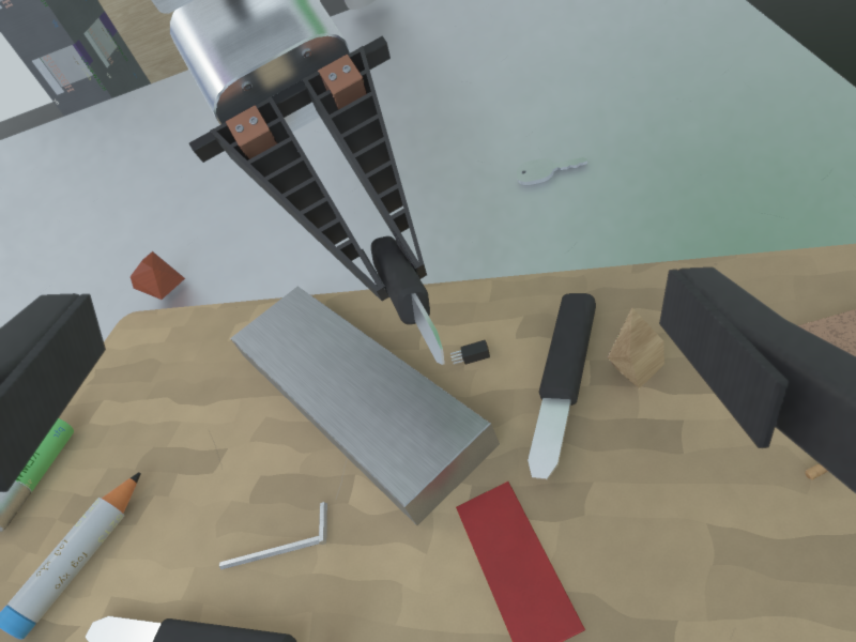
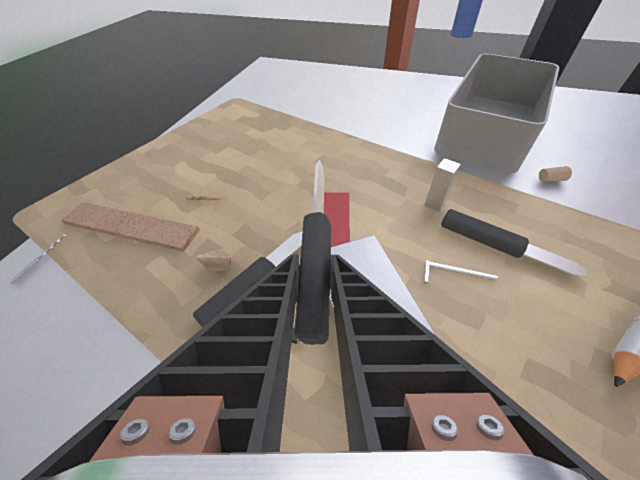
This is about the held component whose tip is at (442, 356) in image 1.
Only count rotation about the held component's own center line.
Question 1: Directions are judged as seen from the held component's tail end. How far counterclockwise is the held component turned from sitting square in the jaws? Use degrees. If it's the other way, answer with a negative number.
+18

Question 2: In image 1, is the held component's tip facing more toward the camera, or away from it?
Toward
